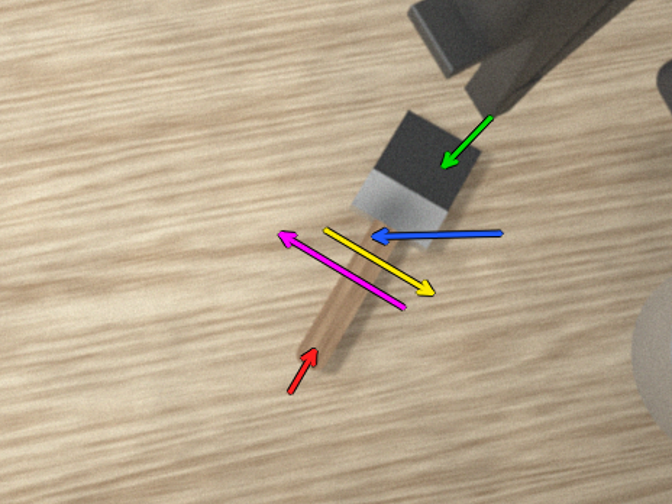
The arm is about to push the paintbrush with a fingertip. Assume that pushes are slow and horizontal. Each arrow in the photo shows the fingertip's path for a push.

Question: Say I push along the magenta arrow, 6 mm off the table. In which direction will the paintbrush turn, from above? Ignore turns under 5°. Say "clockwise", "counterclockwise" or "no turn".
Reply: clockwise

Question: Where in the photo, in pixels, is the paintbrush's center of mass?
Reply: (390, 221)

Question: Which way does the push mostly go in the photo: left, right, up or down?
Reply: left

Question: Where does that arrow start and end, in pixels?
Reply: From (403, 307) to (281, 234)
